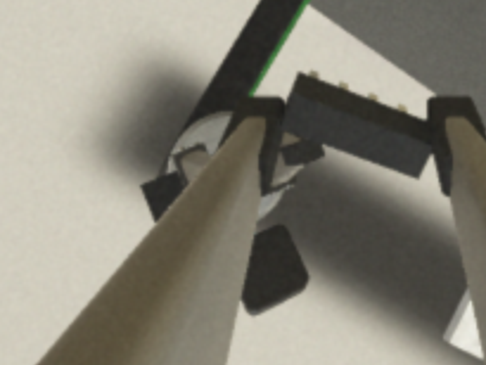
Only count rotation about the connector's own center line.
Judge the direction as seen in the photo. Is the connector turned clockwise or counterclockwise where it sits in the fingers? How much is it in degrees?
Clockwise, 22.6°
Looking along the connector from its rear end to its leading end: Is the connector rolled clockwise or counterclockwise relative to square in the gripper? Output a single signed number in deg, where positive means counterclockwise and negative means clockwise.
-22.6
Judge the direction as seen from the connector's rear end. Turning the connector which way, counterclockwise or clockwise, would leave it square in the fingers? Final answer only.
Counterclockwise
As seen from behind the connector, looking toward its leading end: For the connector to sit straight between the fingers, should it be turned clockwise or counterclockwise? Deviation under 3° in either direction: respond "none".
Counterclockwise
